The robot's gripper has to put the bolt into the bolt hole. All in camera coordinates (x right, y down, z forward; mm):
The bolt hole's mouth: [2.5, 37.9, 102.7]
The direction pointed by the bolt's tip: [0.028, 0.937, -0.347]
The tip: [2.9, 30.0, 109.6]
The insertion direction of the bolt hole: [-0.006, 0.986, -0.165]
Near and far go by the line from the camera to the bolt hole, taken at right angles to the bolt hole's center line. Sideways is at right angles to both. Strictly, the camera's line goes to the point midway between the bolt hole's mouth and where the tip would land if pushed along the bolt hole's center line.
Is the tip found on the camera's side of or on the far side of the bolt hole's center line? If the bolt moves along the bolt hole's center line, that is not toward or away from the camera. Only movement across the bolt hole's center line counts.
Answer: far side
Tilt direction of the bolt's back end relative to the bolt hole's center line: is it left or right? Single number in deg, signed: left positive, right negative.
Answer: 2
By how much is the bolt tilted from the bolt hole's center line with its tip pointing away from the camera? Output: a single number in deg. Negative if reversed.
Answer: -11
